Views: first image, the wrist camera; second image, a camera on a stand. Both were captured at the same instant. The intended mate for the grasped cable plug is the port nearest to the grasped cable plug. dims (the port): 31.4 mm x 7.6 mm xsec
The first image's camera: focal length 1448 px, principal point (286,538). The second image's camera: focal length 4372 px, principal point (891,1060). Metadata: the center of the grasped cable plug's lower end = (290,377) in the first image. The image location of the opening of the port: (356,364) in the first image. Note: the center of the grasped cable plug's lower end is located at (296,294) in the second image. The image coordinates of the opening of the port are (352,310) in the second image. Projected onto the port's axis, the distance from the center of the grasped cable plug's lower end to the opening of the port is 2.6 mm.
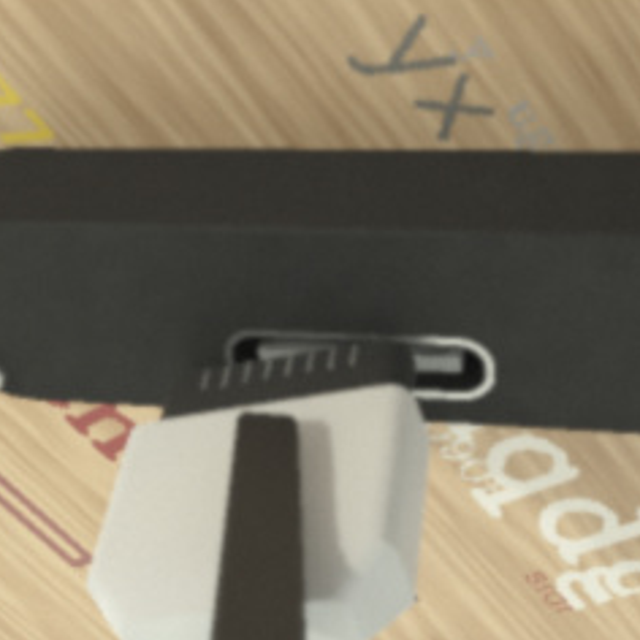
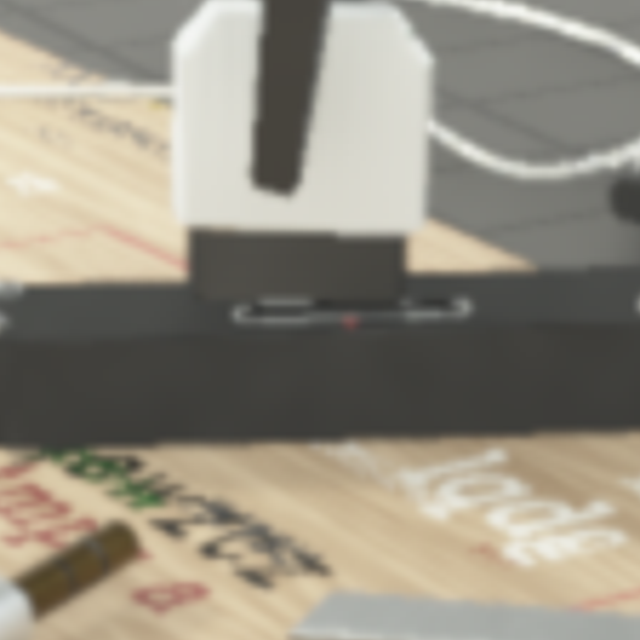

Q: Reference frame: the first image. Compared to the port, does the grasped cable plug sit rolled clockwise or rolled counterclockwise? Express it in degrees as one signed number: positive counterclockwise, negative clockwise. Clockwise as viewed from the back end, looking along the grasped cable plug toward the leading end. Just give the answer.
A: 10.1
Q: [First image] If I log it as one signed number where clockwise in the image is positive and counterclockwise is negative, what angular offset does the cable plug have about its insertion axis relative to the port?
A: -10.1°
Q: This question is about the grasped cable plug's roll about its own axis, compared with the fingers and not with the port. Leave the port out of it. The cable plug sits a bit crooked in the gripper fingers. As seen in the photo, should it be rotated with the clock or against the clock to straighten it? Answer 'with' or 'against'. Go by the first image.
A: with
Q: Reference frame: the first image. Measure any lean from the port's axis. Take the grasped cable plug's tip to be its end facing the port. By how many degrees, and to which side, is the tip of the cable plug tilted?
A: 5.4° to the left
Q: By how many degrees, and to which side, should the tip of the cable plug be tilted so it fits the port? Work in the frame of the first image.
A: 5.4° to the right
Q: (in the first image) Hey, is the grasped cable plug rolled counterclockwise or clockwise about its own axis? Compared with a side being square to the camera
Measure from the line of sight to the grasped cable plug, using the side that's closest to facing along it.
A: counterclockwise
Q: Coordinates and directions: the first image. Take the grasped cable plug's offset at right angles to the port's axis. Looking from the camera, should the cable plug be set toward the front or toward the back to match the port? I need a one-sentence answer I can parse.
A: It should be set toward the front.
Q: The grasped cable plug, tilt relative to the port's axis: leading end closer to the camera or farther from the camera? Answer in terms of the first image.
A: farther
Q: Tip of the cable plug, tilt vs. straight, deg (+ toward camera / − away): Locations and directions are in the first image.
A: -2.1°
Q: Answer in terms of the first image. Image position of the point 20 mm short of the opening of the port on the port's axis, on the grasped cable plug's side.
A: (320,482)
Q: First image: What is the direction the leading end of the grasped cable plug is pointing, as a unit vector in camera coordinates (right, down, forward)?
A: [0.13, -0.74, 0.66]
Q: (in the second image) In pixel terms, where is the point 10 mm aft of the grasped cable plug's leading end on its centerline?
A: (298,224)
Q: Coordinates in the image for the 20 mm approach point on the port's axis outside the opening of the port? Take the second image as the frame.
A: (343,169)
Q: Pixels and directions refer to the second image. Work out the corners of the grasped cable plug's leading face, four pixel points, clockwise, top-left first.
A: (182,285), (401,289), (409,304), (187,300)
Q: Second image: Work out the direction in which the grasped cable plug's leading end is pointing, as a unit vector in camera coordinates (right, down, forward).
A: [-0.09, 0.90, 0.43]
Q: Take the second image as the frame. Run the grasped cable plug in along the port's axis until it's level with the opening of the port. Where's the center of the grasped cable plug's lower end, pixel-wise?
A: (297,313)
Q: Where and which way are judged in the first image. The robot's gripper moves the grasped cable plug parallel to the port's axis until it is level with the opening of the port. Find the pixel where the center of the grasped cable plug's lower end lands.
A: (295,363)
